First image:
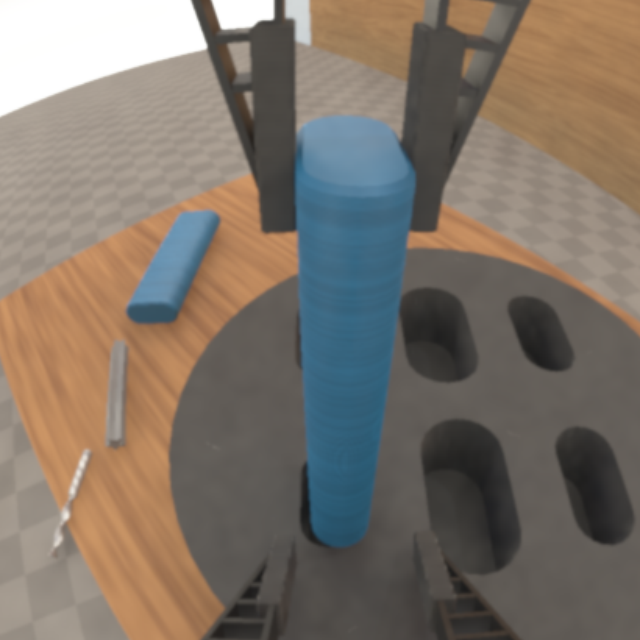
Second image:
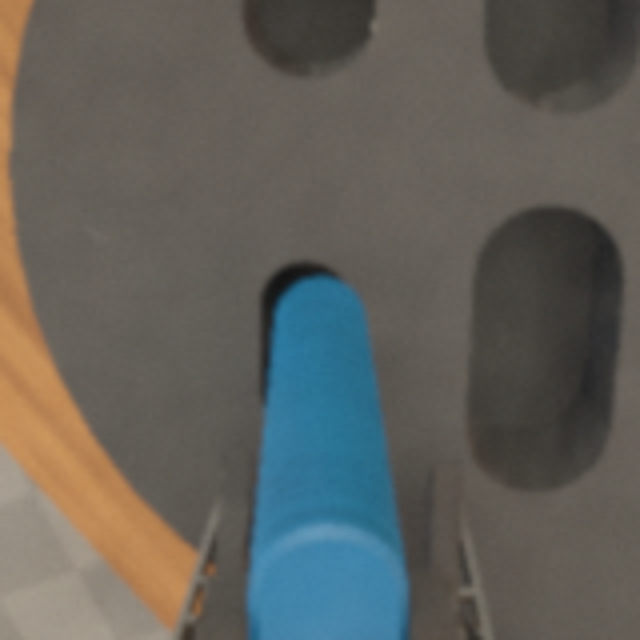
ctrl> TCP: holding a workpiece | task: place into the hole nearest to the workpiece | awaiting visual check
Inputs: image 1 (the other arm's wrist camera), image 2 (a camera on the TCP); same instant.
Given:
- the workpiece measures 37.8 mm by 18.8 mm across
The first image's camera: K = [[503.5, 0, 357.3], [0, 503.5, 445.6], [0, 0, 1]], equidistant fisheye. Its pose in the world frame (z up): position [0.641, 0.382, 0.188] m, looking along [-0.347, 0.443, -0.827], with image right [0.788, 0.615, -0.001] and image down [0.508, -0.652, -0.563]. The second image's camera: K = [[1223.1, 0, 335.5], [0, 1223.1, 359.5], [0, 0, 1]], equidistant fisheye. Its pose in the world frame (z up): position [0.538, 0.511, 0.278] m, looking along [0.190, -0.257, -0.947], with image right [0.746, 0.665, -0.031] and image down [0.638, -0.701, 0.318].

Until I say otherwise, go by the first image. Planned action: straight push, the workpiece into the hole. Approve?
Not yet. Tilt the workpiece's tail end 3° to the left, pivoting on its tip. Roll it 2° clockwise, as seen from its tail end. Move the workpiece 3.8 mm to the left and 2.6 mm away from the viewer. Then guide it straight in.
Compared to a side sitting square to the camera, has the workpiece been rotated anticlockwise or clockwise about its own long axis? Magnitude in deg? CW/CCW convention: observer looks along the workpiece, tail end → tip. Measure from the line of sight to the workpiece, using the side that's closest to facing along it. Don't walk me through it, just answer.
5° anticlockwise
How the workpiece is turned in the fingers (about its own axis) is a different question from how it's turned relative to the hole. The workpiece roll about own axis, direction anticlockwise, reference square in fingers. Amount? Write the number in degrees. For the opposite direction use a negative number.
0
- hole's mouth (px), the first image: (327, 497)
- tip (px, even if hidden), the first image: (338, 498)
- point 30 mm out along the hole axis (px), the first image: (321, 449)
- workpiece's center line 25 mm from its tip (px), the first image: (339, 457)
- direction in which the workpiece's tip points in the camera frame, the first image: [-0.05, 0.58, 0.81]
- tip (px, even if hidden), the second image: (322, 364)
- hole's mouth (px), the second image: (304, 348)
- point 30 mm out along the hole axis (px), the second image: (295, 397)
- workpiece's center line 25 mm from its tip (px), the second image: (323, 404)
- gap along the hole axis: 3.2 mm
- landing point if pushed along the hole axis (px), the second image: (322, 359)
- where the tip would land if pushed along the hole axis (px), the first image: (338, 502)
